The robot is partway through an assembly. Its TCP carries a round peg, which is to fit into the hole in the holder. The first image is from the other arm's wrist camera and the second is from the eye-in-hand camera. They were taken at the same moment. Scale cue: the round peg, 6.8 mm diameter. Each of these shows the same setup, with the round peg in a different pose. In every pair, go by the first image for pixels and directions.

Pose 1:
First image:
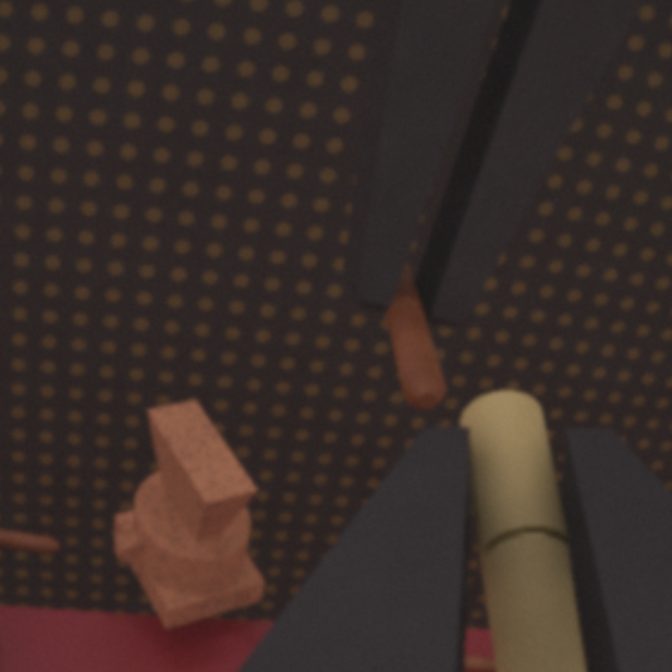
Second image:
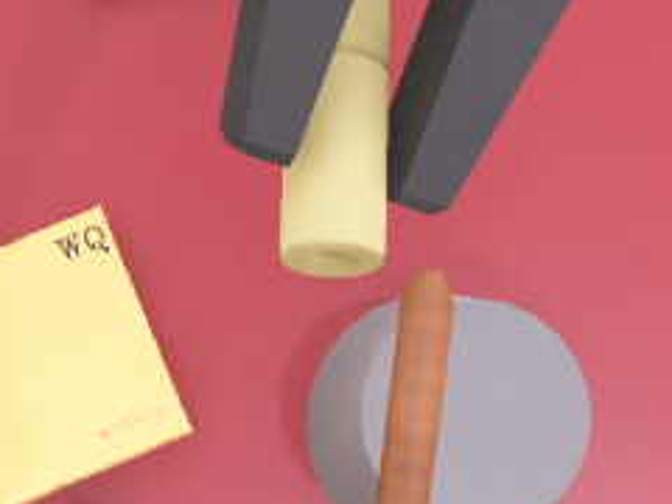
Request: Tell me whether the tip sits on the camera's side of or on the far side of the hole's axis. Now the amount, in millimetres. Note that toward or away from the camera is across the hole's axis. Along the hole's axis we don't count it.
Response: camera's side, 5.7 mm
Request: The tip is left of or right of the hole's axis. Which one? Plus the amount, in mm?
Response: left, 11.0 mm
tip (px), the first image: [427, 401]

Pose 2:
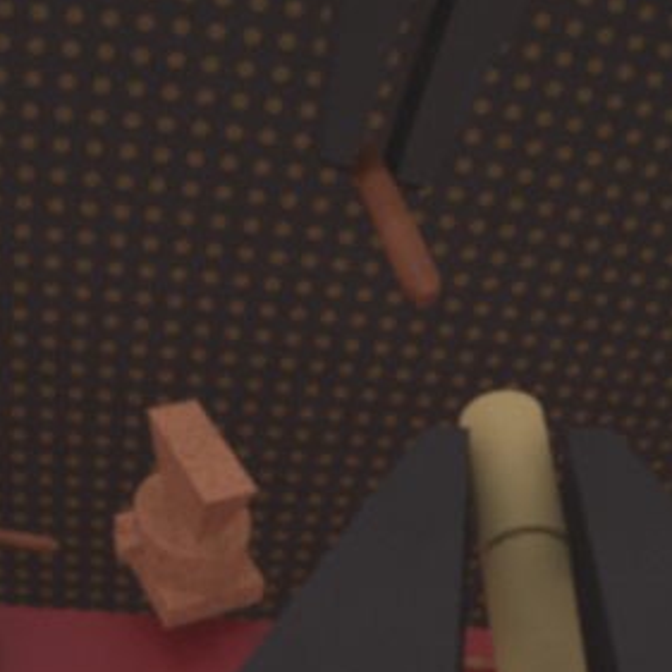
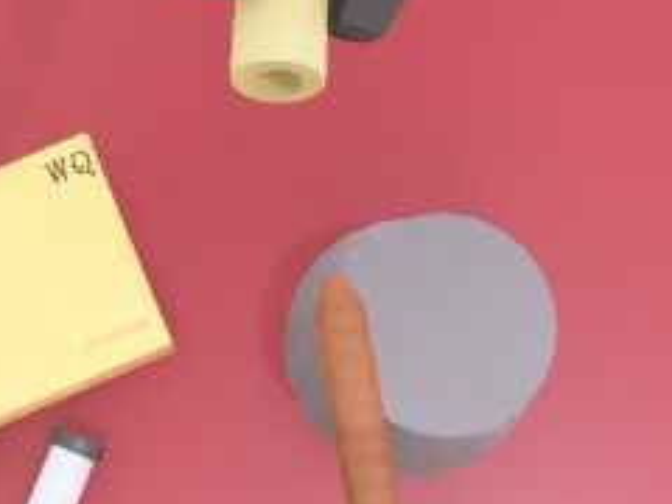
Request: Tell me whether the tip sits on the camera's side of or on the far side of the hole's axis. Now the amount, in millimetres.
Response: camera's side, 1.8 mm
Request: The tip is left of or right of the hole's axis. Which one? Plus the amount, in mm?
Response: left, 8.9 mm
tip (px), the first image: [428, 298]
